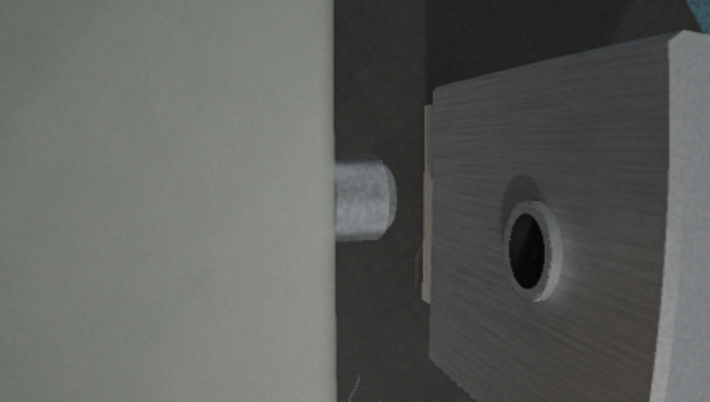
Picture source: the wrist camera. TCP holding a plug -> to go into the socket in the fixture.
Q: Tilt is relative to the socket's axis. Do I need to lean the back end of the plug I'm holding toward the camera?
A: No.

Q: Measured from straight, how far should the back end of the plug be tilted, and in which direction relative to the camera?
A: 5°, away from the camera

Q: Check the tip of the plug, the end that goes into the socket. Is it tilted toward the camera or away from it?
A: Away from it

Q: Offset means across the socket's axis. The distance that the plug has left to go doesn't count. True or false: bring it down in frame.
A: True

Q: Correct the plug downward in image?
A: Yes

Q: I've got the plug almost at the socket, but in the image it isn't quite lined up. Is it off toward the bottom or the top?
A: top

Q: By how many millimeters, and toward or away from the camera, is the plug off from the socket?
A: 3.9 mm toward the camera.

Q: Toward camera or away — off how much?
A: 3.9 mm toward the camera.

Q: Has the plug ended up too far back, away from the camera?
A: No
